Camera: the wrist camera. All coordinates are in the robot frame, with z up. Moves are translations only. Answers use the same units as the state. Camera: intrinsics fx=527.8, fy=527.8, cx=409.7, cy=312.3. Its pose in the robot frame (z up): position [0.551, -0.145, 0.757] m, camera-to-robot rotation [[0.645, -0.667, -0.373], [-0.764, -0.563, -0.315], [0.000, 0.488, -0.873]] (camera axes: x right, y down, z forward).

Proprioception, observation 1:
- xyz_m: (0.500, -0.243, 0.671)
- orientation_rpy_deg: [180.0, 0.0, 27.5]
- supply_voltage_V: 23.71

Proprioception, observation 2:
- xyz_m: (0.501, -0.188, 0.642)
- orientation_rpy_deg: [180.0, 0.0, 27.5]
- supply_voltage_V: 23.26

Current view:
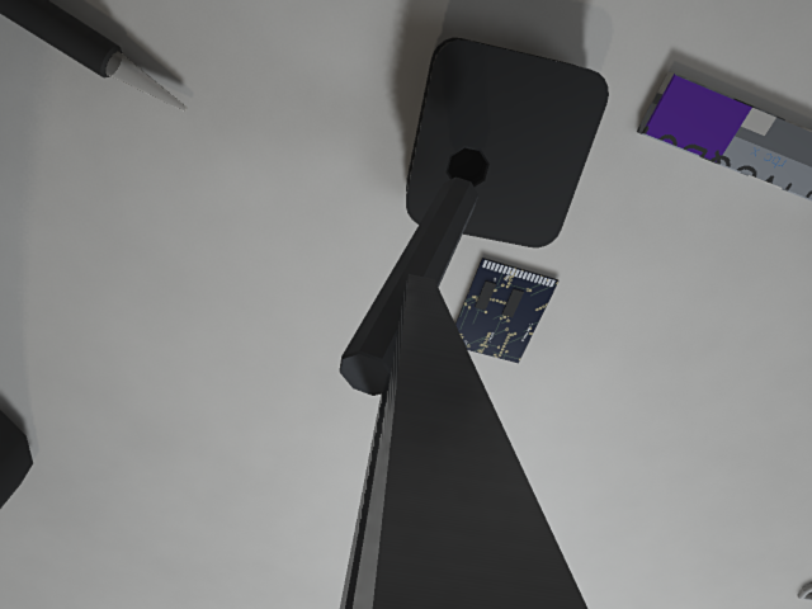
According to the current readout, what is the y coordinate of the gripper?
-0.188
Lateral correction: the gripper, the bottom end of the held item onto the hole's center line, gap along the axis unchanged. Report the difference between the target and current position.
(0.006, -0.001, 0.000)
